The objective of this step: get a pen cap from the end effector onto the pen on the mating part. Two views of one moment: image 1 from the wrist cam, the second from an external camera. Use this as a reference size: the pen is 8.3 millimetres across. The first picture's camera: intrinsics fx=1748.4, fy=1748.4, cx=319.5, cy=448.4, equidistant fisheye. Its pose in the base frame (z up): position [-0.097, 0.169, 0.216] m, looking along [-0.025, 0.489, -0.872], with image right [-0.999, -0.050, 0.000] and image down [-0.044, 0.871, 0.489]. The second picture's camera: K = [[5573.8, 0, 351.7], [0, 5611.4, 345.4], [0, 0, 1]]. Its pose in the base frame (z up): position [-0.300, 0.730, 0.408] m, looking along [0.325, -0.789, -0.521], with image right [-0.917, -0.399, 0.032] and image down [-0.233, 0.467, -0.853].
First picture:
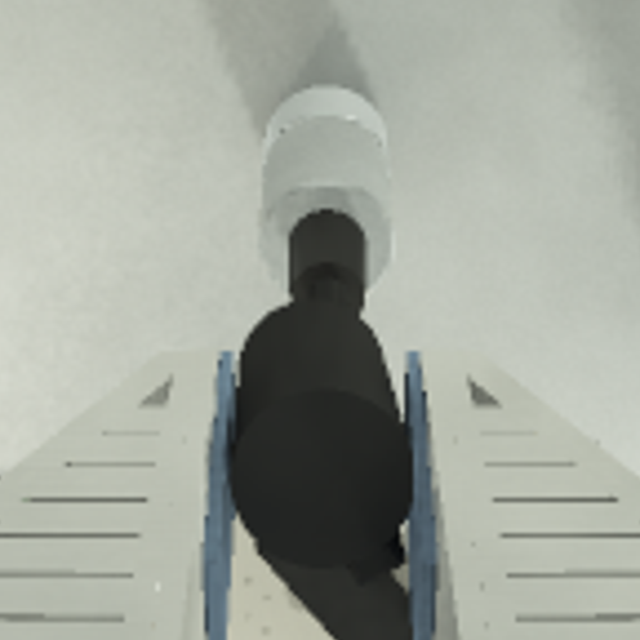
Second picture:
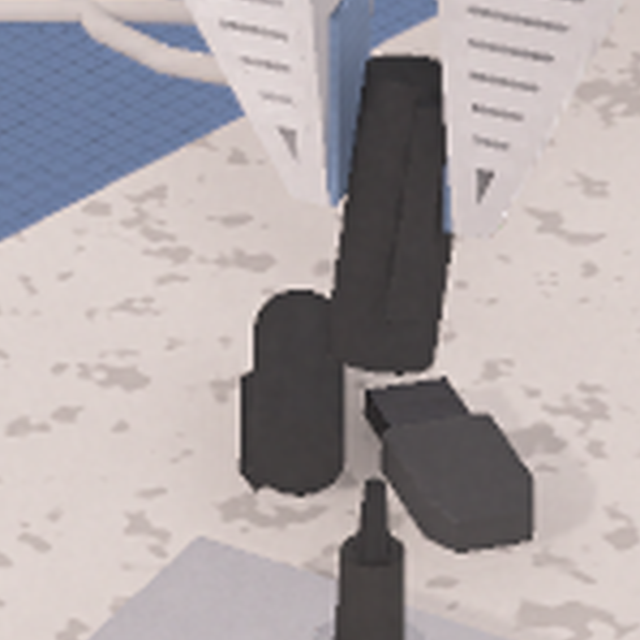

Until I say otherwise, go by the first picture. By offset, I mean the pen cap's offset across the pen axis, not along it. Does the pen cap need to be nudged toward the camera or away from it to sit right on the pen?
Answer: Away from it

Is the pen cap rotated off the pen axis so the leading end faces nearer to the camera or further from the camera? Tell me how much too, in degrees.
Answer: 14° further

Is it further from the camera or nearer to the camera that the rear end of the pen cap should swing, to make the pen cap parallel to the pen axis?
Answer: Further

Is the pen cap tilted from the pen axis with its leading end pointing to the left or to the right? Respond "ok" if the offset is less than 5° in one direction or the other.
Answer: ok

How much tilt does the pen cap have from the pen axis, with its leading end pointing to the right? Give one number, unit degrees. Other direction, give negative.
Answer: -2
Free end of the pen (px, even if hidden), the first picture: [328, 335]
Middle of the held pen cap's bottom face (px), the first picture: [311, 370]
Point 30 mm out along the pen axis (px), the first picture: [329, 499]
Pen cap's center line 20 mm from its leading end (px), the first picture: [318, 430]
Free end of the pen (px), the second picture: [375, 484]
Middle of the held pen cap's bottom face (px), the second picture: [378, 356]
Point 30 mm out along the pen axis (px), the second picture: [384, 253]
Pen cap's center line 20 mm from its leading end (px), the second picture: [404, 186]
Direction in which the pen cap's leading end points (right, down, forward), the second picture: [-0.14, 0.94, 0.32]
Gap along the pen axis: 14.5 mm
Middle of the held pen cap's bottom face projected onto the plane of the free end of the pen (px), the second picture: [374, 465]
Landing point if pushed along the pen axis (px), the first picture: [312, 301]

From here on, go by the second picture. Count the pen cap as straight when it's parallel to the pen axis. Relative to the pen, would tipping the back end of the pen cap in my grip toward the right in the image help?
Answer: No
